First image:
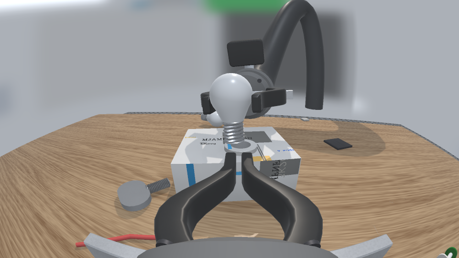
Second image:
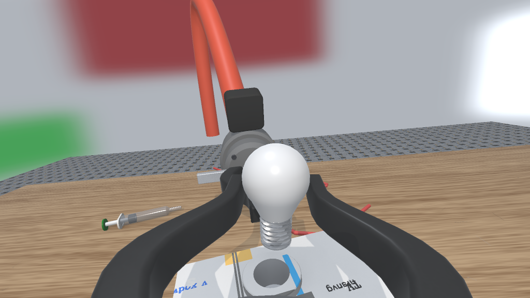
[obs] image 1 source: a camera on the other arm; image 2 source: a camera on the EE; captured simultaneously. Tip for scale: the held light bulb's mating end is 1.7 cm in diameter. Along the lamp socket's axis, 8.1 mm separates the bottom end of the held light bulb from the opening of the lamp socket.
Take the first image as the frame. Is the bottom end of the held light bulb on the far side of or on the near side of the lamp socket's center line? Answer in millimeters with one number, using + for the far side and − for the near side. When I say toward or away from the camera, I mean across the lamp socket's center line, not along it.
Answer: -12.5

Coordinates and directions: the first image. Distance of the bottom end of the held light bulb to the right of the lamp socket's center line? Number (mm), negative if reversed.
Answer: -5.2

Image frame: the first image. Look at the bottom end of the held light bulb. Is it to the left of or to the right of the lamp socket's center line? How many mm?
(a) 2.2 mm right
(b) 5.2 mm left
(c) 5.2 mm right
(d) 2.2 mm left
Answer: b

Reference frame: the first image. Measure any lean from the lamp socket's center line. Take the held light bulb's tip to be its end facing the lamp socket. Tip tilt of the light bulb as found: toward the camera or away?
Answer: As found, the tip is tilted 3° toward the camera.

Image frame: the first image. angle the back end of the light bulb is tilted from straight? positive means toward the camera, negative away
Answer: -3°

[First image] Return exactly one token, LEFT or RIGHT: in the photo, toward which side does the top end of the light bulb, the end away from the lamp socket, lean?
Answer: LEFT

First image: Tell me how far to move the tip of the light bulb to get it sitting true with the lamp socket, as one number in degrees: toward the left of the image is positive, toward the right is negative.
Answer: 4°
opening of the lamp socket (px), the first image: (240, 144)
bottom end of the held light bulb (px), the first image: (234, 141)
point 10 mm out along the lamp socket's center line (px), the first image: (240, 133)
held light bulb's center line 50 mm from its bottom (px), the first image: (229, 77)
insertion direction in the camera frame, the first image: [0.01, 0.95, 0.32]
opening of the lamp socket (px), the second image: (271, 272)
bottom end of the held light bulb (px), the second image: (275, 239)
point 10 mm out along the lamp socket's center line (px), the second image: (269, 255)
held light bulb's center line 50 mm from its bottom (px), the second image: (275, 151)
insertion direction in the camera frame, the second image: [0.09, 0.96, 0.27]
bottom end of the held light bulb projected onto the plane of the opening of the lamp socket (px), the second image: (277, 252)
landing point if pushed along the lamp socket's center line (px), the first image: (234, 150)

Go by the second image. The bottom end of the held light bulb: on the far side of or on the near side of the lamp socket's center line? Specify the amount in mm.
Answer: far side, 13.0 mm

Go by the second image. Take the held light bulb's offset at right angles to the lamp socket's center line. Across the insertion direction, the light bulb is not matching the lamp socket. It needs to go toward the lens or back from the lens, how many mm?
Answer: Toward the lens, 13.0 mm.
